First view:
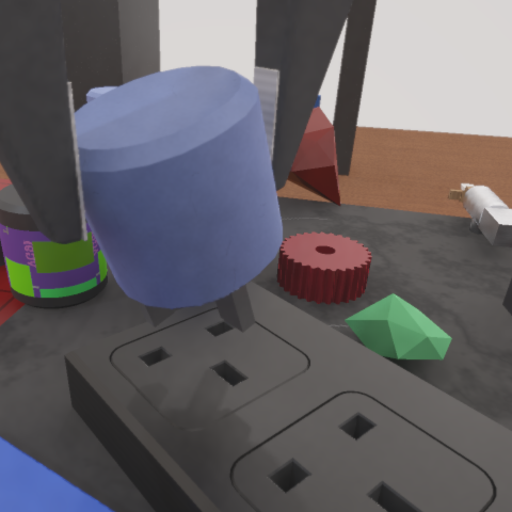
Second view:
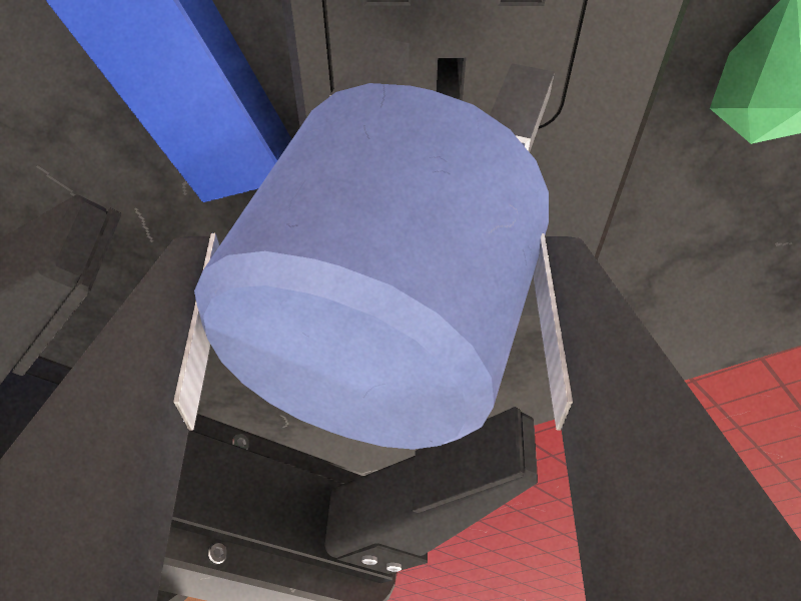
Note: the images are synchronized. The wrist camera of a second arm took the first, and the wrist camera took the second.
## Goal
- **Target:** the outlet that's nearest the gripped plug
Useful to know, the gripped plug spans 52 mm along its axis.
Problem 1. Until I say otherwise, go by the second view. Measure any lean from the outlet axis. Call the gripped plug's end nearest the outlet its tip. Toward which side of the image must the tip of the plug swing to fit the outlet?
Left

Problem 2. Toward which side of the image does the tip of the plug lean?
Right

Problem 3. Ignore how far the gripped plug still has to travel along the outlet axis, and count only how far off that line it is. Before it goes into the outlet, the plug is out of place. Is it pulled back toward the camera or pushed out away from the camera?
Pushed out

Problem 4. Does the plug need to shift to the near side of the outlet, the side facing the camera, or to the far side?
near

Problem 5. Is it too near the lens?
No

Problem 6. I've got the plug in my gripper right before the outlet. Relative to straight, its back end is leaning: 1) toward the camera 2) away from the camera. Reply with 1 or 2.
1

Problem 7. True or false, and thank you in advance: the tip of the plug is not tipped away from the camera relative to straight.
False
